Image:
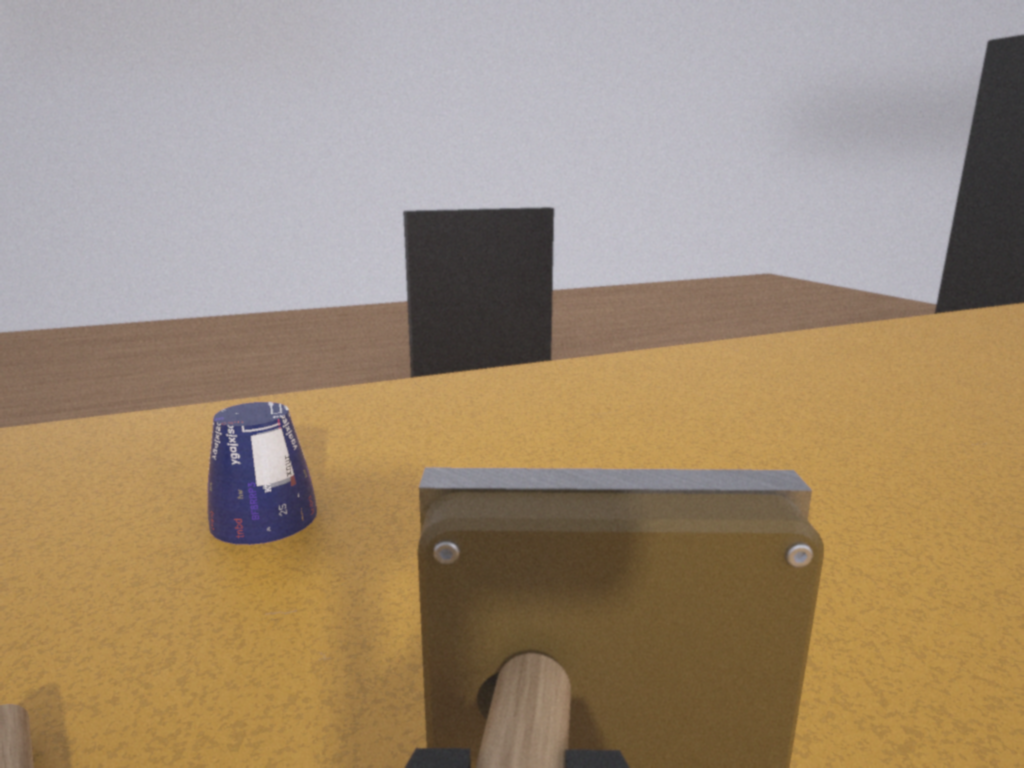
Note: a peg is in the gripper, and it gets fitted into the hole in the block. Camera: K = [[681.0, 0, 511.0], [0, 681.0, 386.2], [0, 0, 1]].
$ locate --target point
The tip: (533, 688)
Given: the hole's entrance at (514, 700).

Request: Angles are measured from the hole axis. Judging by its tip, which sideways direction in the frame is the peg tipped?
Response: Right
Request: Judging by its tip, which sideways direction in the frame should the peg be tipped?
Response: Left
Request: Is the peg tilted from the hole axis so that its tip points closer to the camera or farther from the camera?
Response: farther
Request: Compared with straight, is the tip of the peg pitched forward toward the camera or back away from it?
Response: The tip is pitched back away from the camera.
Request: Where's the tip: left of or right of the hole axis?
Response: right
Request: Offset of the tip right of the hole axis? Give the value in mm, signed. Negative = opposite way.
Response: 3.6
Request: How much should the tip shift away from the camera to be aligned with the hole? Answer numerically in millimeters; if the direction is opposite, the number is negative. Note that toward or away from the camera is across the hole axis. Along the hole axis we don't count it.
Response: 6.8
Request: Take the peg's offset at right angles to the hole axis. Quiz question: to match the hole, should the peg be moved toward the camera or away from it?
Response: Away from it
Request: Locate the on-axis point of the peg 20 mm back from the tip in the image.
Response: (522, 762)
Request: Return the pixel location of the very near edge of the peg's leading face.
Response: (534, 653)
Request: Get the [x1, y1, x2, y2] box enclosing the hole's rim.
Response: [476, 669, 551, 730]
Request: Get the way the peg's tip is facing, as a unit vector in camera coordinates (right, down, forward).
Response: [0.12, -0.12, 0.99]
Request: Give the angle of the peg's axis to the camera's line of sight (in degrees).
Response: 31 degrees
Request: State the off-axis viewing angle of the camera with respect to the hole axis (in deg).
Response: 43 degrees
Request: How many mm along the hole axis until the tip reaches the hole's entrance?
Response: 4.5 mm
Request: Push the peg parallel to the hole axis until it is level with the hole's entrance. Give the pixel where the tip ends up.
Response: (533, 670)
